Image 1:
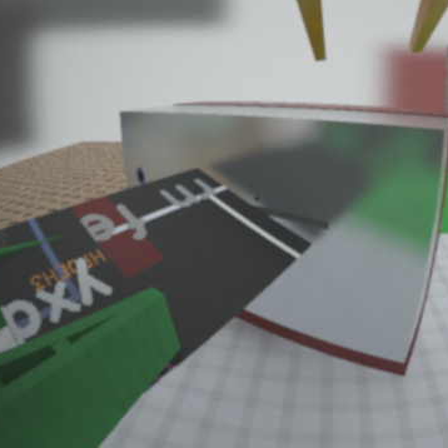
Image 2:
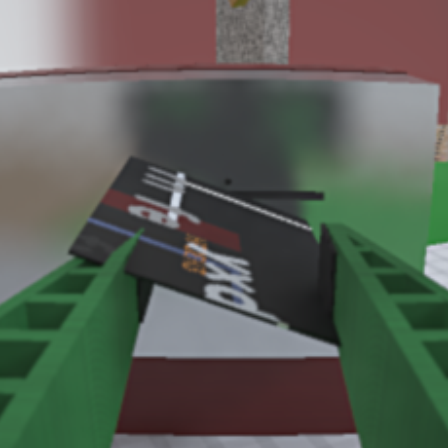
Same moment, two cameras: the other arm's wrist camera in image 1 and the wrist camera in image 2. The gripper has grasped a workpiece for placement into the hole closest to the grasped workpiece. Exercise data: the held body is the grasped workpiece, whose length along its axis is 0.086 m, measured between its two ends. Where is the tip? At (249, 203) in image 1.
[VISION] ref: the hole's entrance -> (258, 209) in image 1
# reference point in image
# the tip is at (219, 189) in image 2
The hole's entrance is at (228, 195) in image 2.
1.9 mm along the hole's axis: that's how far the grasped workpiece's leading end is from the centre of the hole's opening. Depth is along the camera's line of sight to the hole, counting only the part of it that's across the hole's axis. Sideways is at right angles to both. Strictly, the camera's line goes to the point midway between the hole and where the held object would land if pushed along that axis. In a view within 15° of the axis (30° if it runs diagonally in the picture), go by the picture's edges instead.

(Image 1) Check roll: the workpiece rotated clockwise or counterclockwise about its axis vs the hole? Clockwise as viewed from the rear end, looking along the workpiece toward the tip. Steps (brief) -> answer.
Across its tip, its midline runs from (200, 170) to (308, 242)
Matched to the hole, that would run from (199, 191) to (313, 217)
So it's rolled about 21° clockwise
=> Clockwise
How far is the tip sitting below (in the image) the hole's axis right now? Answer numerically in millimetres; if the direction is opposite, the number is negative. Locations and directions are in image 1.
-3.3
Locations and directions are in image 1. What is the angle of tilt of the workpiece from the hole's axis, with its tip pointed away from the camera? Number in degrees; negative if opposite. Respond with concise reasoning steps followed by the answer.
Tip at (249, 203)
50 mm back along its center line: (133, 262)
If it were straight, that would be at (130, 262)
The difference has a component of 2.8 px toward the camera
At about 1.37 px/mm, that's 2.8 / 1.37 = 2.0 mm
Its rear end leans asin(2.0 / 50) = 2° that way, so its tip points away from the camera
=> 2
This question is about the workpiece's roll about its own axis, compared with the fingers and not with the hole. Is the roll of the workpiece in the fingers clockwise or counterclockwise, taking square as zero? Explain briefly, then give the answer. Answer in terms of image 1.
Across its tip, its midline runs from (200, 170) to (308, 242)
Square in the fingers, that would run from (199, 191) to (313, 217)
So it's rolled about 21° clockwise
=> Clockwise
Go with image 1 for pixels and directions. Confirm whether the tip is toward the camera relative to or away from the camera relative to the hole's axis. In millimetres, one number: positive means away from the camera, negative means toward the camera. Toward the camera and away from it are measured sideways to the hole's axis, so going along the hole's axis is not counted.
0.8
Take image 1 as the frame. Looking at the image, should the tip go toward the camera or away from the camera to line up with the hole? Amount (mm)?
0.8 mm toward
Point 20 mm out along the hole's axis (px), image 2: (227, 214)
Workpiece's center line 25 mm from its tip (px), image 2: (220, 211)
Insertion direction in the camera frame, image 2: [0.00, -0.36, 0.93]
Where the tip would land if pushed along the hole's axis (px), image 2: (219, 187)
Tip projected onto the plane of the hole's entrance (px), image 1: (252, 202)
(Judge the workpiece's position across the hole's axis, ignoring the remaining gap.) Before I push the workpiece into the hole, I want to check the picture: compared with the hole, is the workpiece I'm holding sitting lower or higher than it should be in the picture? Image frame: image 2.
higher
